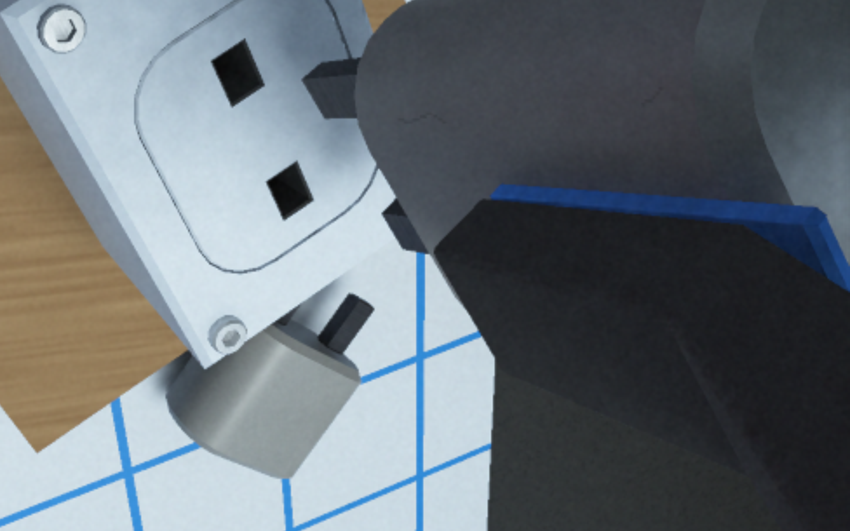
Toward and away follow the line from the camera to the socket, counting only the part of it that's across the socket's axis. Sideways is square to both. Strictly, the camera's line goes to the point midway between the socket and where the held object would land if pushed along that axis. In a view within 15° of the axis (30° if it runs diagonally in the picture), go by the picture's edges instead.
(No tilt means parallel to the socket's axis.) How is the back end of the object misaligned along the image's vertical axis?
Tilted up
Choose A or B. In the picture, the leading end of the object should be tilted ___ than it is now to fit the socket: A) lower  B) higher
B
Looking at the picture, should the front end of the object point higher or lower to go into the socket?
higher
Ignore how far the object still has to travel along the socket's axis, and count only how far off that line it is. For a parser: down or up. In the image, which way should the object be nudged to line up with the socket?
down
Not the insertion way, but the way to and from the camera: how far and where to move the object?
6.6 mm closer to the camera
